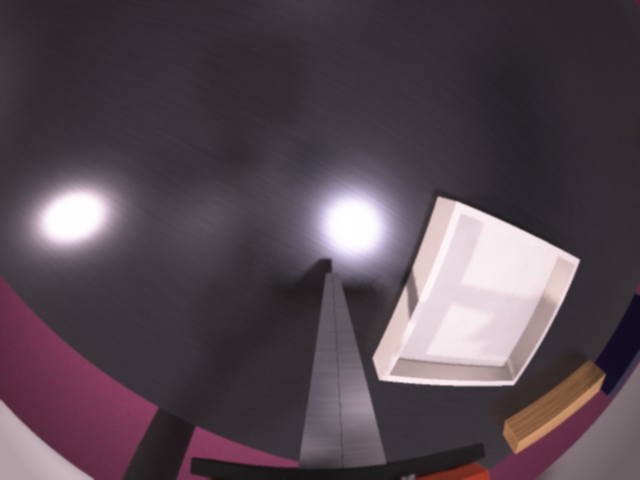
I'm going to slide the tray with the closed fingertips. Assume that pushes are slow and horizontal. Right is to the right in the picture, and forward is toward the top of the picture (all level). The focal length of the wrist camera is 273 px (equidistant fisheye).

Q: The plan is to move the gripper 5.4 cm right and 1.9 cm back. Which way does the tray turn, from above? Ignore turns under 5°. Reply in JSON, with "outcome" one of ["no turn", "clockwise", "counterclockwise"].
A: {"outcome": "no turn"}

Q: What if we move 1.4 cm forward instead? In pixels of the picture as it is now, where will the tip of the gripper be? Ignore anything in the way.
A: (332, 247)
